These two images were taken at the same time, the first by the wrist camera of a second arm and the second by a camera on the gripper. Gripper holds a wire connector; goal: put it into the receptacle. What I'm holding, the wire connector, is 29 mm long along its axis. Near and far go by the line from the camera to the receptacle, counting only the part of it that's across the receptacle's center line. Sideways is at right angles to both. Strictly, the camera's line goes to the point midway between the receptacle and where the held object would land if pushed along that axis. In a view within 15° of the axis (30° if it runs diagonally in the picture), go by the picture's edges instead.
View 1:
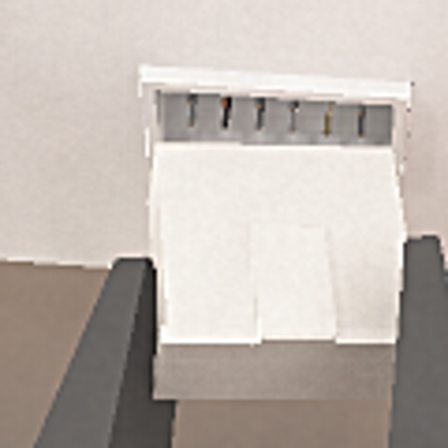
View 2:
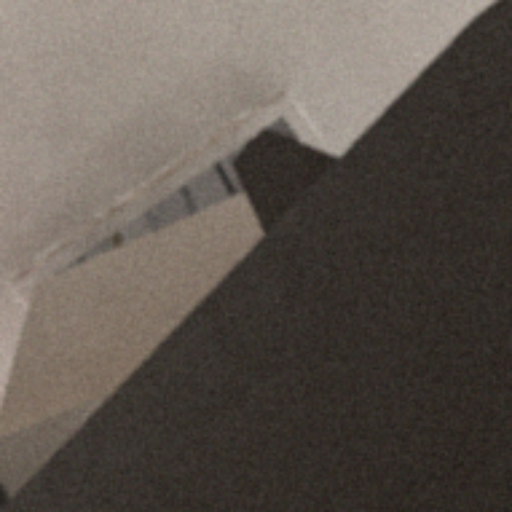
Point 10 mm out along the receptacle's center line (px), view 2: (204, 285)
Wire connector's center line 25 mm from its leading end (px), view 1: (287, 345)

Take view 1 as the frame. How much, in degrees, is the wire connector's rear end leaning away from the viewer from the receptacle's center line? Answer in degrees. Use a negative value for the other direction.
-1

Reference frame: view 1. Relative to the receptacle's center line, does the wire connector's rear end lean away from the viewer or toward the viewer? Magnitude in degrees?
Toward, 1°
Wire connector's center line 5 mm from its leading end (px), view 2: (198, 296)
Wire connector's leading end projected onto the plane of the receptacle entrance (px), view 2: (191, 249)

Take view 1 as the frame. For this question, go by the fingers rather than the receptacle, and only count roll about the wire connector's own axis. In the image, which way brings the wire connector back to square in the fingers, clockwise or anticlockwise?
anticlockwise

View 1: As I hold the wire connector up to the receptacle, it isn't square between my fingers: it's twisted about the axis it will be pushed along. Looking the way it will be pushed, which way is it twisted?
Clockwise
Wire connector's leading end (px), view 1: (268, 172)
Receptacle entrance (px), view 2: (191, 250)
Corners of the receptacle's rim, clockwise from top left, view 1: (154, 90), (394, 105), (390, 166), (160, 150)
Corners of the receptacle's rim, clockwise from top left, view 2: (32, 289), (283, 115), (352, 212), (102, 382)
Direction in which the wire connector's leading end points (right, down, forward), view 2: [0.14, -0.27, 0.95]
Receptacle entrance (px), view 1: (274, 128)
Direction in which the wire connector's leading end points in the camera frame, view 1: [-0.07, -0.79, 0.61]

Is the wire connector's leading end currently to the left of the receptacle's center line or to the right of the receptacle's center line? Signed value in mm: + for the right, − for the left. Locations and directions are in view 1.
0.0
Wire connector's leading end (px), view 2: (200, 272)

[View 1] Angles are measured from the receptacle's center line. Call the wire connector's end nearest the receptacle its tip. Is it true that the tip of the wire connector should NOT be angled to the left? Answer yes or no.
yes

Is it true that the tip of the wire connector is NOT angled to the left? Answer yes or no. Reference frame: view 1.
no

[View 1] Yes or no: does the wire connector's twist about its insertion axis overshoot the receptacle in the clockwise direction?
Yes

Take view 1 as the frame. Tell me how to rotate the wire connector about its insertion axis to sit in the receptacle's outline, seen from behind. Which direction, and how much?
Counterclockwise, 8 degrees
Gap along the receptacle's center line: 6.8 mm
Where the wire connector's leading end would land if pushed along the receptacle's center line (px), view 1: (274, 129)
